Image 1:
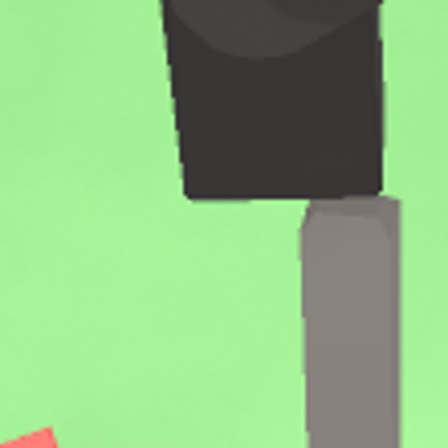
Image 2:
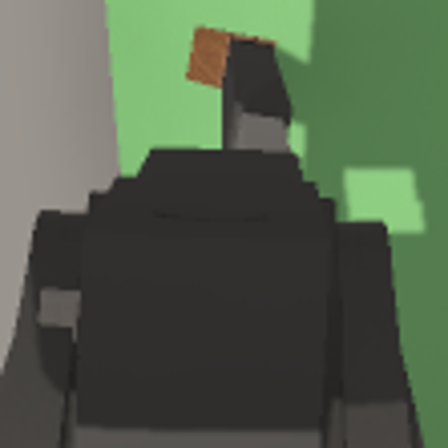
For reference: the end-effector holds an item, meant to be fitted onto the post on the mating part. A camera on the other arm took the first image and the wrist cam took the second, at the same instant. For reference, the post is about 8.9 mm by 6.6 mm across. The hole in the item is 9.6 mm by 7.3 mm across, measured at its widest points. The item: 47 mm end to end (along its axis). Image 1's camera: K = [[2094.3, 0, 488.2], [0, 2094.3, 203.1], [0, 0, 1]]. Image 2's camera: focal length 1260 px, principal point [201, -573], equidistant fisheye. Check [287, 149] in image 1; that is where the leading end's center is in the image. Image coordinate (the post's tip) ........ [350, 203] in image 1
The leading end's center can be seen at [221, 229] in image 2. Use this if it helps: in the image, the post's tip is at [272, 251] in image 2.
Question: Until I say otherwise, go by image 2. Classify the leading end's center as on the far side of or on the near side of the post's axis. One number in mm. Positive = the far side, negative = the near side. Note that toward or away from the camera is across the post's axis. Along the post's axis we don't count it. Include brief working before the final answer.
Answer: Image 2: leading end at [221, 229], post at [272, 251]
Image 1: leading end at [287, 149], post at [350, 203]
Let g be the gap along the axis, d the offset away from image 2's camera, and s the offset to the right in image 2
s ≈ -5.3 mm
In image 2 it looks -3.1 mm out along the axis: 0.28 g + 0.96 d + 0.06 s = -3.1
In image 1 it looks 5.1 mm out along the axis: 0.8 g + 0.04 d + 0.6 s = 5.1
Solving: g = 10.7 mm, d = -6.0 mm
So: -6.0

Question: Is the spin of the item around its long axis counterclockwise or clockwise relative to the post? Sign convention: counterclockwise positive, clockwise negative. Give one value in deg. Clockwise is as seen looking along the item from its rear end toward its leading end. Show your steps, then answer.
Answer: Across its leading end, its midline runs from [145, 225] to [297, 231]
Matched to the post, that would run from [146, 215] to [296, 241]
So it's rolled about 8° counterclockwise
So: 8

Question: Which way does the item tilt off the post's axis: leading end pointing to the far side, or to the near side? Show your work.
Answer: If it were straight, the item would be seen about 15° from end-on
It's seen about 13° from end-on
Its rear end leans 15 - 13 = 2° to the near side, so its leading end points to the far side
So: far side
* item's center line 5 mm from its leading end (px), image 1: [283, 105]
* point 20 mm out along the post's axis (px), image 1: [347, 29]
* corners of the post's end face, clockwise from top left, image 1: [323, 189], [384, 195], [378, 218], [316, 212]
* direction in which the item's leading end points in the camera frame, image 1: [0.01, 0.78, 0.63]
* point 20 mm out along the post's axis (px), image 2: [280, 305]
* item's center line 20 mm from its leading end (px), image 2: [214, 278]
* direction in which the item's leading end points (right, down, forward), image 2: [0.04, 0.40, 0.92]
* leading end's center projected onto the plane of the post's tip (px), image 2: [221, 205]
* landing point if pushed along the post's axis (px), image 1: [291, 240]

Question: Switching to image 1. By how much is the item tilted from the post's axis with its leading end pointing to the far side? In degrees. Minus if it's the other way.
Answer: 1

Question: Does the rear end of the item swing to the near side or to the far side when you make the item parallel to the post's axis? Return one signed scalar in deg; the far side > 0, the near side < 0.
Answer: 1
